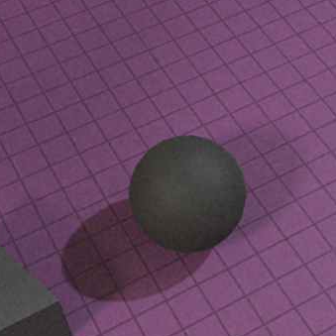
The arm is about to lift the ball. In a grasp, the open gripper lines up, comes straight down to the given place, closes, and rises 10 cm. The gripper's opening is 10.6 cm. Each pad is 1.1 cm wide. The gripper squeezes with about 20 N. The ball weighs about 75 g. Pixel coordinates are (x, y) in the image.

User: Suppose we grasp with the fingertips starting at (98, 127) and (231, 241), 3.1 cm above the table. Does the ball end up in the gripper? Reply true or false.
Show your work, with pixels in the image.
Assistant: Way in: clear.
The fingers overlap it by 3.2 cm from their tips.
Width at the pads: 6.1 cm
Once gripped, the pads press on it head-on.
Weight: about 75 g
Center of mass: (187, 193), 0.4 cm horizontally from the middle of where it's gripped
The pads can hold that.
Answer: true
